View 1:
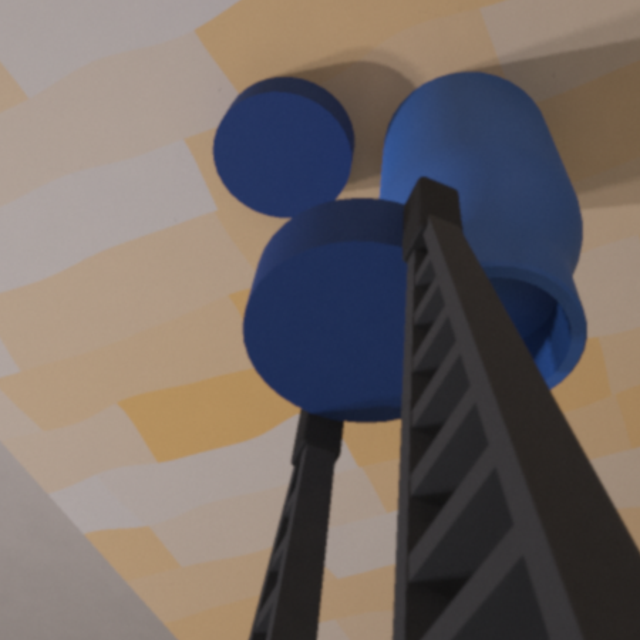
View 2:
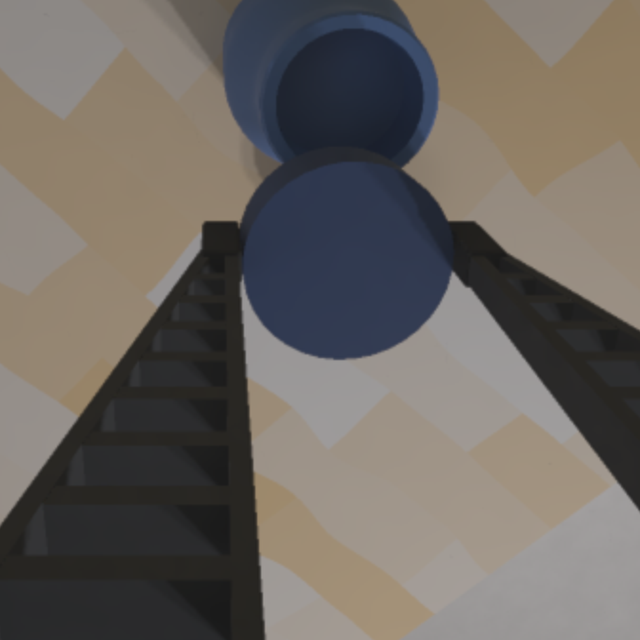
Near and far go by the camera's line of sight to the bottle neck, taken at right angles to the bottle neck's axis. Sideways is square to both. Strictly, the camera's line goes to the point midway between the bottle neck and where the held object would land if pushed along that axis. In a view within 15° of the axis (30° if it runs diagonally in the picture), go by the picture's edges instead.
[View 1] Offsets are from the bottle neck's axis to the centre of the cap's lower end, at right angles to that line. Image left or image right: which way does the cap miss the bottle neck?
Image left
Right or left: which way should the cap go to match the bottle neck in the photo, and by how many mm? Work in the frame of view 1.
Right, 29 mm
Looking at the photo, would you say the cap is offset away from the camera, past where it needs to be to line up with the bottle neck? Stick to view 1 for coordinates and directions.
No
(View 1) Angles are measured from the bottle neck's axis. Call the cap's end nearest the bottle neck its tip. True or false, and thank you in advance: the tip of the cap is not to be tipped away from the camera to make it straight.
False
